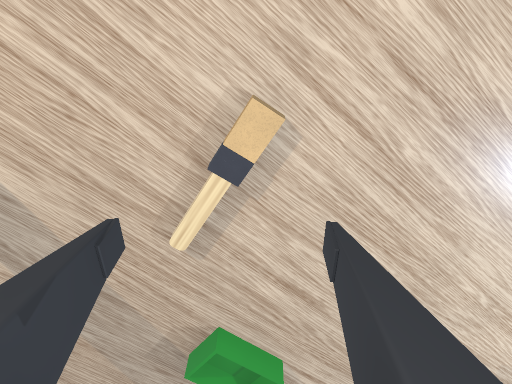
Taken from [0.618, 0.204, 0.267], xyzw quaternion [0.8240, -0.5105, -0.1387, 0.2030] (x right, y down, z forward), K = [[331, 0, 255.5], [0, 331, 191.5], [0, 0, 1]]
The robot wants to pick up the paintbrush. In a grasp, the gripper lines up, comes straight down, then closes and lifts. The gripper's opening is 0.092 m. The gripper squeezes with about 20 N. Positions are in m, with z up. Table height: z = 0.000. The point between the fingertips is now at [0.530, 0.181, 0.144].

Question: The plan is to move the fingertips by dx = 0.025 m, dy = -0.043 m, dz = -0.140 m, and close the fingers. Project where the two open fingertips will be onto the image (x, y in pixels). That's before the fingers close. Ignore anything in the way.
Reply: [245, 130] and [358, 131]

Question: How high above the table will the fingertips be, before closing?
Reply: 0.004 m

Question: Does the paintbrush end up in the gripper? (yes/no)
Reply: no

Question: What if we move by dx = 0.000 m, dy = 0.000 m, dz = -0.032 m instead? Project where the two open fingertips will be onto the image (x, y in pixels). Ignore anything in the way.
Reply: [144, 198] and [314, 200]

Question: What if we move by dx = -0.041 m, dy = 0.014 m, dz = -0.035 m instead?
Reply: [104, 239] and [258, 242]

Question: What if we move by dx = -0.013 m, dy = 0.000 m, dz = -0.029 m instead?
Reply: [136, 219] and [303, 221]

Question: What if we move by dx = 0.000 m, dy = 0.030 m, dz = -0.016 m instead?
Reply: [74, 190] and [264, 192]

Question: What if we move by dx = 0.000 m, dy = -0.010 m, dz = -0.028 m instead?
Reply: [160, 210] and [332, 212]
